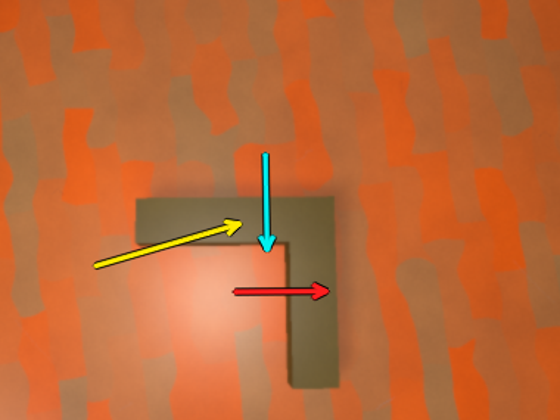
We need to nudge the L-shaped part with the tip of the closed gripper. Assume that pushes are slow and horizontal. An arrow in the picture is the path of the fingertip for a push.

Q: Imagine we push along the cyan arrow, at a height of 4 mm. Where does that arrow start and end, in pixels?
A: From (265, 154) to (267, 249)

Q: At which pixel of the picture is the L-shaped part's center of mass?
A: (265, 260)

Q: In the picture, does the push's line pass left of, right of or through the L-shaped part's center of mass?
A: Through it

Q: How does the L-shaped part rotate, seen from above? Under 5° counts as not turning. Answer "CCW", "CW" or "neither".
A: neither
